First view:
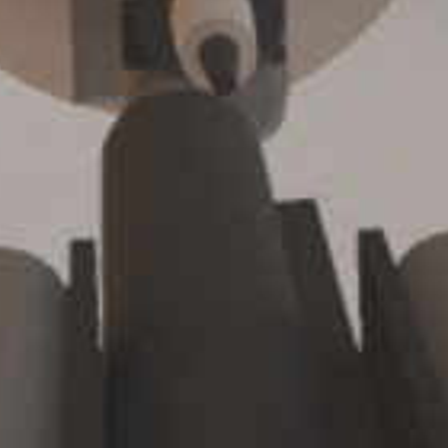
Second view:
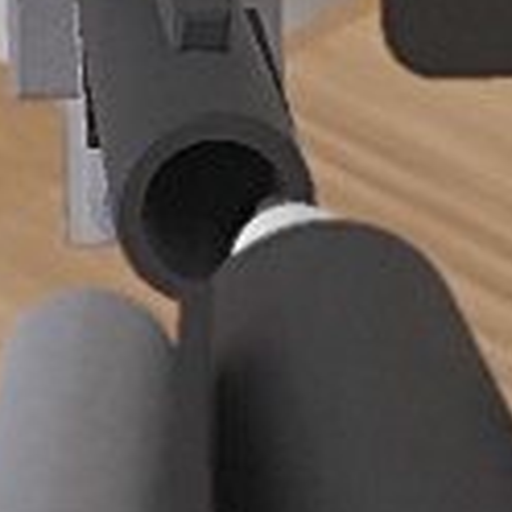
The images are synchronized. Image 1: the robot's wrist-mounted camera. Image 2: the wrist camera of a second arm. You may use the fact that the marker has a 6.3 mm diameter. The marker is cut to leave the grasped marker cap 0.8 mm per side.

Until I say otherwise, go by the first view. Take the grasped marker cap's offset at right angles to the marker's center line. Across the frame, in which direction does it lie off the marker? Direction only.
left
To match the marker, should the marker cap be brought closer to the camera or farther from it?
Closer
